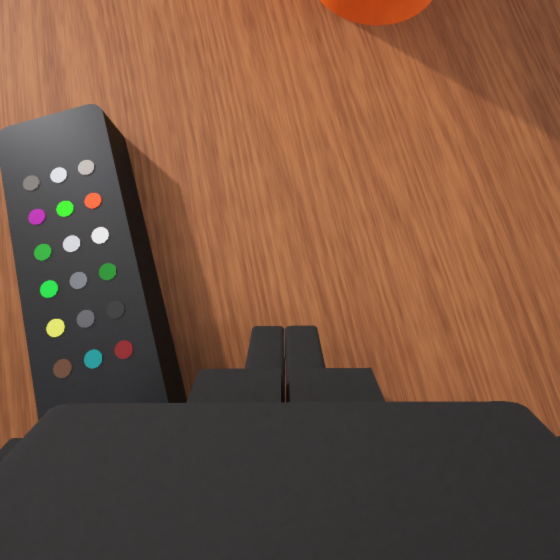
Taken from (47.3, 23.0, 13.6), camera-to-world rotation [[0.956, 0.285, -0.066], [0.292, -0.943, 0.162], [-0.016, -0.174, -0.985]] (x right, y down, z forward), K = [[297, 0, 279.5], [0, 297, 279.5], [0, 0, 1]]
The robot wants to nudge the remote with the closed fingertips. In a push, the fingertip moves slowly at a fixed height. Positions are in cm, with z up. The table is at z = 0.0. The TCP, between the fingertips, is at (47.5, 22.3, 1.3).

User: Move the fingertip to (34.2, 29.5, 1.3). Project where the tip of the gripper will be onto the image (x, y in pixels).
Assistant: (60, 115)

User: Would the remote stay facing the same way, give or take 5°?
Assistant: No

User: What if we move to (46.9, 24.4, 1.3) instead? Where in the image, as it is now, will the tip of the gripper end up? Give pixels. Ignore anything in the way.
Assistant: (286, 297)
